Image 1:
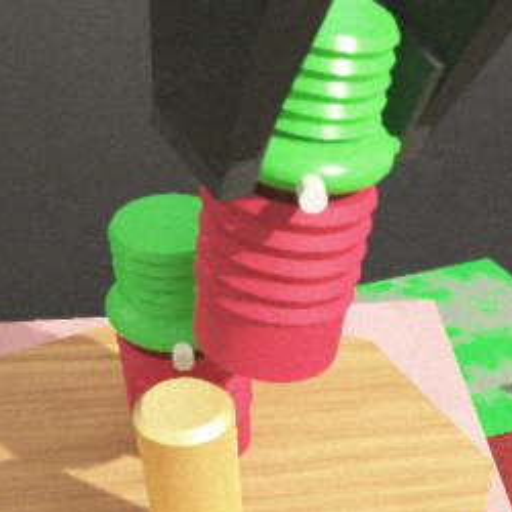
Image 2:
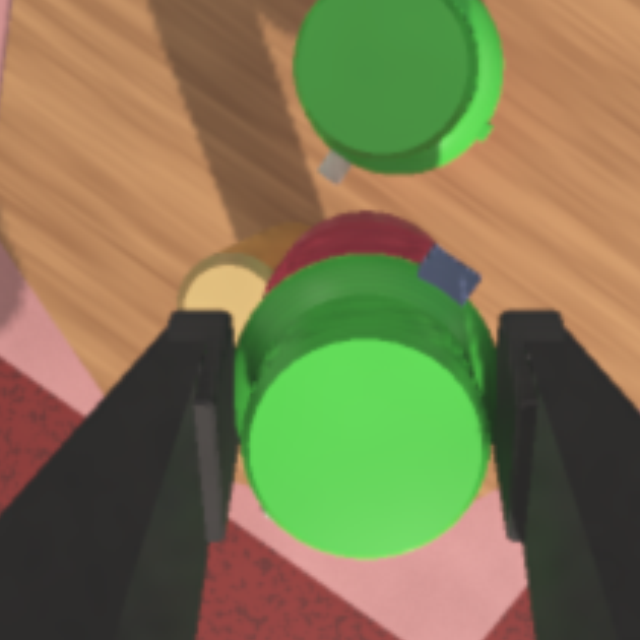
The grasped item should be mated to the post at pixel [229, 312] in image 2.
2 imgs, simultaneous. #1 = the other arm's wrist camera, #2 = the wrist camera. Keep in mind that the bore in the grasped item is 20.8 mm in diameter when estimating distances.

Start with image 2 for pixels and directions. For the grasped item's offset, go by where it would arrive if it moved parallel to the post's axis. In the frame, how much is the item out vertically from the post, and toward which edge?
2.7 mm, toward the top edge
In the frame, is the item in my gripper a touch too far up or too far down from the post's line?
up
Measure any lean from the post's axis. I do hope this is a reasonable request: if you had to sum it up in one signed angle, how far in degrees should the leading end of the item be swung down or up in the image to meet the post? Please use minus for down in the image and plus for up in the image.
-4°
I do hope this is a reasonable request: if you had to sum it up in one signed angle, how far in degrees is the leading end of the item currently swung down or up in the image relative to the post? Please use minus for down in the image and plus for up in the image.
+4°
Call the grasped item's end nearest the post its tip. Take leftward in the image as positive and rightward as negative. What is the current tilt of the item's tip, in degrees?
8°
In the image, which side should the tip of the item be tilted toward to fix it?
Right
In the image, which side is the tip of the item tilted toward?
Left
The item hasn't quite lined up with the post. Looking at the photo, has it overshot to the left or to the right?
It has overshot to the right.
